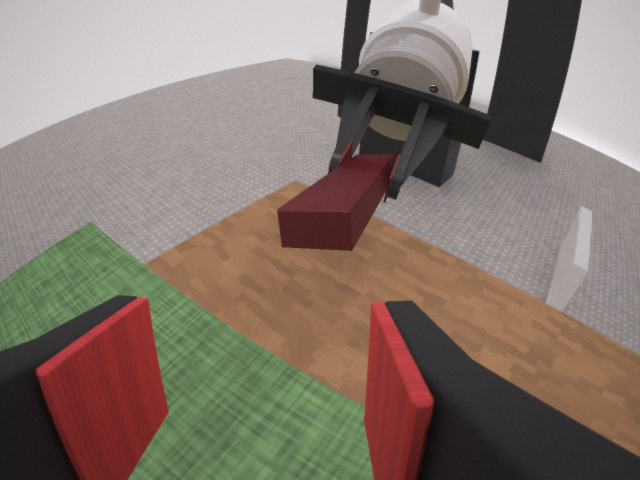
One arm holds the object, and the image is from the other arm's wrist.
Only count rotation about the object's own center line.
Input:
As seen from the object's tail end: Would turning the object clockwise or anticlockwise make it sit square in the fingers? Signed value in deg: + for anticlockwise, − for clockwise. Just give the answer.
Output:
19
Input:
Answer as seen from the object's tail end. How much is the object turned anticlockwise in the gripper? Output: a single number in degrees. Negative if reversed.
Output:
-19
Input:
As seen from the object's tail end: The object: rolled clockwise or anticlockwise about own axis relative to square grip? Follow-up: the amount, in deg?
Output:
Clockwise, 19°
